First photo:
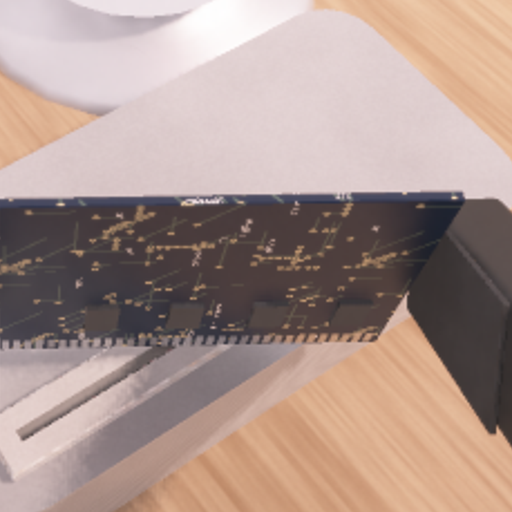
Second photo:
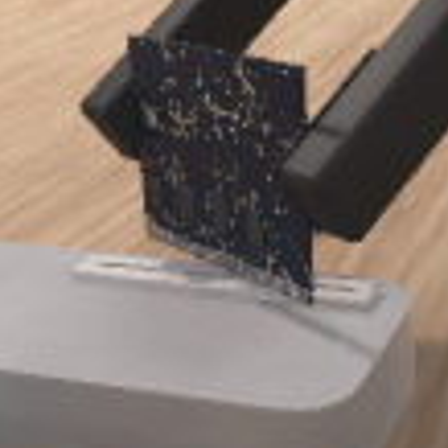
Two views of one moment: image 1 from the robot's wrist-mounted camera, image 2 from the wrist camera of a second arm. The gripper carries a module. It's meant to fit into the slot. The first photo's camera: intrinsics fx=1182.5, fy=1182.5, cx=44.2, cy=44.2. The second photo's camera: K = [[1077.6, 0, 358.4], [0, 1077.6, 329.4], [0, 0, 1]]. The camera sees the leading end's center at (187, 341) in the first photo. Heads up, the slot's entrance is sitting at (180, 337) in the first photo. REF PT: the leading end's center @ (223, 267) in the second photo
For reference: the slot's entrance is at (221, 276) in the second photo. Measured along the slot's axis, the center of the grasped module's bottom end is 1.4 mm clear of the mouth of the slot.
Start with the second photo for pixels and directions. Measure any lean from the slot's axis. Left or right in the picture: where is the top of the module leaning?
Right
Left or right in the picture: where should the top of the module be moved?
Left
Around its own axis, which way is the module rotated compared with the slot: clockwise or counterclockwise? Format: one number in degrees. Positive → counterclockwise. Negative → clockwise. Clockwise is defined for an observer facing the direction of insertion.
-30.2
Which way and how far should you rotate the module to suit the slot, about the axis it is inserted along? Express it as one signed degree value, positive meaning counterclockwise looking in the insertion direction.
+30.2°
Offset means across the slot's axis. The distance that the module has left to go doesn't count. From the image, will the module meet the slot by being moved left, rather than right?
Yes
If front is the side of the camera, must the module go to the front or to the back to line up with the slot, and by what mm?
To the front, 2 mm.
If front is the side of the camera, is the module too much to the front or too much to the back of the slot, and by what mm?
Too much to the back, 2 mm.
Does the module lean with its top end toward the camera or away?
away
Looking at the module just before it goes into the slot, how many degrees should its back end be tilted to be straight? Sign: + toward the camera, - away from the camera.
+3.6°
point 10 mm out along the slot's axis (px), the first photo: (185, 311)
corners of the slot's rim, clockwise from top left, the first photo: (18, 428), (319, 245), (327, 254), (25, 440)
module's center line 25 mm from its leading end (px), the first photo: (207, 280)
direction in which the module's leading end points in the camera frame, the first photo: [-0.03, 0.59, 0.80]
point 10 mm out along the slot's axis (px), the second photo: (217, 237)
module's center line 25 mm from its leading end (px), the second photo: (216, 166)
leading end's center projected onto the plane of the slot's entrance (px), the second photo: (224, 272)
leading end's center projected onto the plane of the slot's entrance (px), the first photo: (187, 345)
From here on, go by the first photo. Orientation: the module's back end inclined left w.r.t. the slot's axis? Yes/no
no
